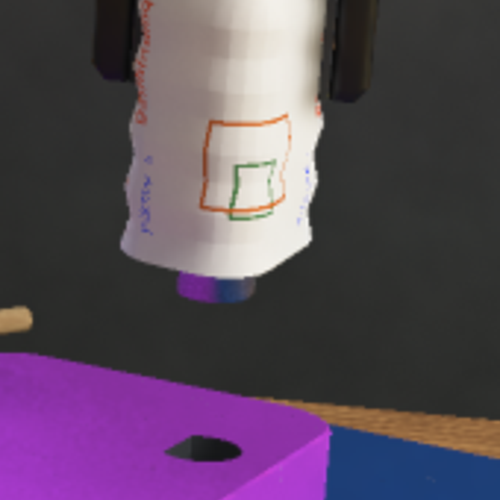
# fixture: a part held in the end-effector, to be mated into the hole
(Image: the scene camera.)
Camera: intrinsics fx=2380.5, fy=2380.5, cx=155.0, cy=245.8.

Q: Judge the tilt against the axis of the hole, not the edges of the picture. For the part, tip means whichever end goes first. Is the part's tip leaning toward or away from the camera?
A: It's leaning away from the camera.
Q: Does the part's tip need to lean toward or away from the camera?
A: It needs to lean toward the camera.
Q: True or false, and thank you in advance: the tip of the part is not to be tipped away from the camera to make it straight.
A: True
